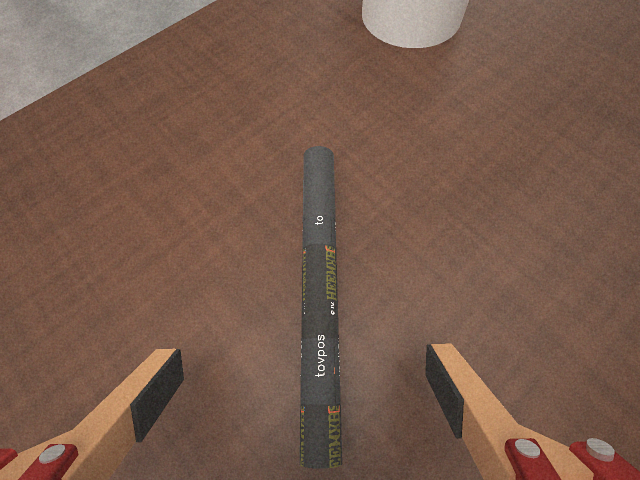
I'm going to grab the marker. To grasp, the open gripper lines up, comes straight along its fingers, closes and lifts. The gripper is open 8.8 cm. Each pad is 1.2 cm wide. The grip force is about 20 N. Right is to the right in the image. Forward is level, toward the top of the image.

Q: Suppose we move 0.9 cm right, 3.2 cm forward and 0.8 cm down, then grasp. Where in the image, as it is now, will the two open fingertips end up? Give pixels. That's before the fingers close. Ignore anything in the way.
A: (223, 285) and (432, 280)

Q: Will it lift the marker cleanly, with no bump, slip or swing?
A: No

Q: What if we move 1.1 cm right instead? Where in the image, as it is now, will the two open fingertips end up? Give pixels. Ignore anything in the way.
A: (213, 364) and (457, 359)
